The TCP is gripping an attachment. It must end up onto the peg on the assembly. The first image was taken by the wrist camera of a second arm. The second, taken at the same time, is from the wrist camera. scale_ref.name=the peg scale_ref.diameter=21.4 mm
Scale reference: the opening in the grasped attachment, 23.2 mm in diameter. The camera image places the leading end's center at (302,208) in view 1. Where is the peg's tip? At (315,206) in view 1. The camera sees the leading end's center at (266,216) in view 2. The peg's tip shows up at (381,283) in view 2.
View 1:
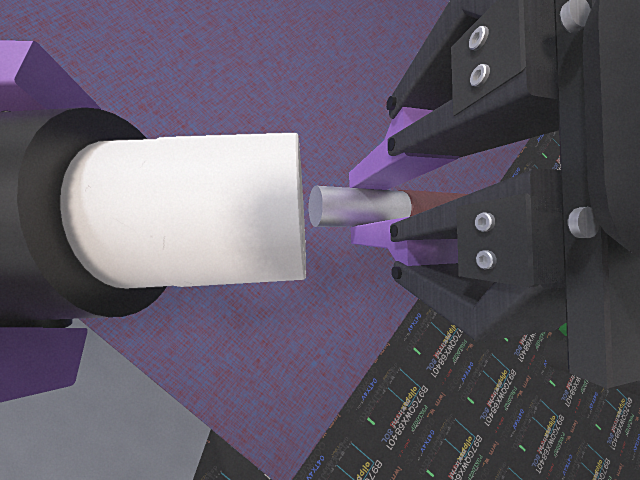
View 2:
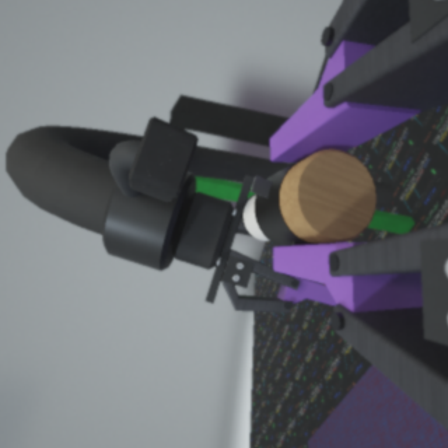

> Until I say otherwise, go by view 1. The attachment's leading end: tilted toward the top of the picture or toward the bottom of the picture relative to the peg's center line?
Up

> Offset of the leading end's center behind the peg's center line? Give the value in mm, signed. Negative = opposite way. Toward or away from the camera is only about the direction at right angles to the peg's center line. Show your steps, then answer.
View 1: leading end at (302,208), peg at (315,206)
View 2: leading end at (266,216), peg at (381,283)
Let g be the gap along the axis, d the offset away from view 1's camera, and s the offset downward in view 1
s ≈ 0.8 mm
In view 1 it looks 2.3 mm out along the axis: 0.94 g + 0.34 d = 2.3
In view 2 it looks -55.6 mm out along the axis: 0.34 g + 0.85 d + 0.4 s = -55.6
Solving: g = 30.7 mm, d = -78.1 mm
Answer: -78.1

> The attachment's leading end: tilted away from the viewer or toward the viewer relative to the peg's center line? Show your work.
If it were straight, the attachment would be seen about 73° from end-on
It's seen about 91° from end-on
Its back end leans 91 - 73 = 18° away from the viewer, so its leading end points toward the viewer
Answer: Toward
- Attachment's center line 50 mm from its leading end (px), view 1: (20,221)
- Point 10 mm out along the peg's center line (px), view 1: (296,205)
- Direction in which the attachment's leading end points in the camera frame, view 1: [1.00, -0.05, 0.04]
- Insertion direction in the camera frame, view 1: [0.93, -0.02, 0.36]
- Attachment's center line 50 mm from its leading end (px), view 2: (311,203)
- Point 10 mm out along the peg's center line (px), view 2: (388,283)
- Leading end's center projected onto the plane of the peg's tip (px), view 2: (265,225)
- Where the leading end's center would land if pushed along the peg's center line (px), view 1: (430,212)
